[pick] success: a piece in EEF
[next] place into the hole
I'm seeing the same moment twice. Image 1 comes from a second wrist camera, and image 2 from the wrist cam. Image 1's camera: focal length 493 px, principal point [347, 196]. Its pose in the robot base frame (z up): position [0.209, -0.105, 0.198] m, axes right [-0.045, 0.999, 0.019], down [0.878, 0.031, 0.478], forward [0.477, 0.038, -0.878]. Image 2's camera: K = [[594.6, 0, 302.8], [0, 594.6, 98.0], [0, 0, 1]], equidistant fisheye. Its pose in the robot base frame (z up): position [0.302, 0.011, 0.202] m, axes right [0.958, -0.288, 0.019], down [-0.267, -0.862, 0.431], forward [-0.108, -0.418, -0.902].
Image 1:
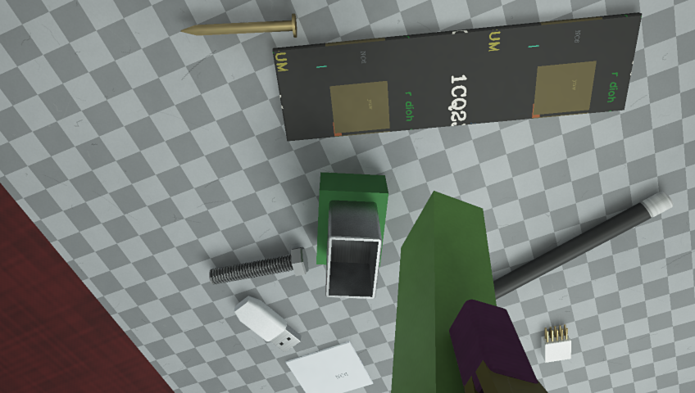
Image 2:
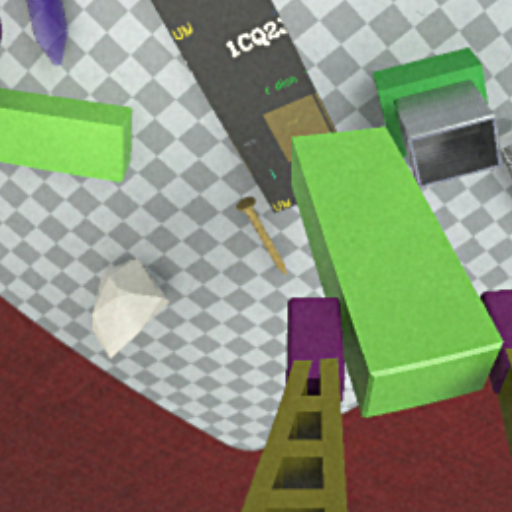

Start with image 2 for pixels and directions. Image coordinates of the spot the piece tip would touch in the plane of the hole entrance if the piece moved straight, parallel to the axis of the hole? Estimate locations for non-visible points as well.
[332, 115]
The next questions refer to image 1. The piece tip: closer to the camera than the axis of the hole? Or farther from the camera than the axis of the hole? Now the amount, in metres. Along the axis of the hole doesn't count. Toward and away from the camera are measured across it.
Closer, 0.0278 m
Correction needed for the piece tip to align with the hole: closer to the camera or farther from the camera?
Farther
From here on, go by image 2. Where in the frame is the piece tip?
[337, 155]
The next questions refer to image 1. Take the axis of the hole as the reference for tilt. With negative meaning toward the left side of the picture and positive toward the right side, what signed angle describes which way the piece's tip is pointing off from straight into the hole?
+10°
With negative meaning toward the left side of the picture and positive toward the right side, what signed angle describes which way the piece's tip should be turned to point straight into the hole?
-10°
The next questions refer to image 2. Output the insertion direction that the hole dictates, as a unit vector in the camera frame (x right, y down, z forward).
[-0.02, -0.43, 0.90]
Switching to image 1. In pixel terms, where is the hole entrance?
[352, 269]
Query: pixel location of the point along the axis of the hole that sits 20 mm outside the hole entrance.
[354, 304]
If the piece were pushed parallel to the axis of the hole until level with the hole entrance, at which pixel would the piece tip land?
[428, 192]
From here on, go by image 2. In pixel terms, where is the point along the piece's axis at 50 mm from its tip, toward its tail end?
[397, 298]
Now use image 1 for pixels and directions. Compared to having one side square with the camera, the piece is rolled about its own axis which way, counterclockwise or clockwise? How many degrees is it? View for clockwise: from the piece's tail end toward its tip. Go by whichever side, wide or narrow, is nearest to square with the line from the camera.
Clockwise, 26 deg
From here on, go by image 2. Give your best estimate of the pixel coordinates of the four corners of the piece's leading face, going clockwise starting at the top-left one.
[293, 137], [381, 127], [377, 171], [293, 181]
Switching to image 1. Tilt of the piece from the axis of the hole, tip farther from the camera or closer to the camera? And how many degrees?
Closer, 6 deg
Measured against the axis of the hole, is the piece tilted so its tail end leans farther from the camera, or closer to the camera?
Farther
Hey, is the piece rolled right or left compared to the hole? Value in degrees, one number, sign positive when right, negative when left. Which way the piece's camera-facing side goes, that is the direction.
16
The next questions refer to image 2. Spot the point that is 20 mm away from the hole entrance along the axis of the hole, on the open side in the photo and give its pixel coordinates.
[472, 188]
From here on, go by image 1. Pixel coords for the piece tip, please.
[440, 227]
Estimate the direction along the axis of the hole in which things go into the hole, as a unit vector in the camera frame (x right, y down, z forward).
[-0.02, -0.48, 0.88]
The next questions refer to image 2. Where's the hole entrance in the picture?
[456, 153]
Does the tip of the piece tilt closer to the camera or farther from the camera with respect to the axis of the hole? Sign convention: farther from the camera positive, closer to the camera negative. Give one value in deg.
-9
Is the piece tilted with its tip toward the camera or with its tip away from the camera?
It's tilted 9° with its tip toward the camera.
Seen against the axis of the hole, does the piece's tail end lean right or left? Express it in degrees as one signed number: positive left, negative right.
-8
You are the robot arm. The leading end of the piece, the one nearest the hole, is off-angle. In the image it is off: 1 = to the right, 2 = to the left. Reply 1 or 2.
2
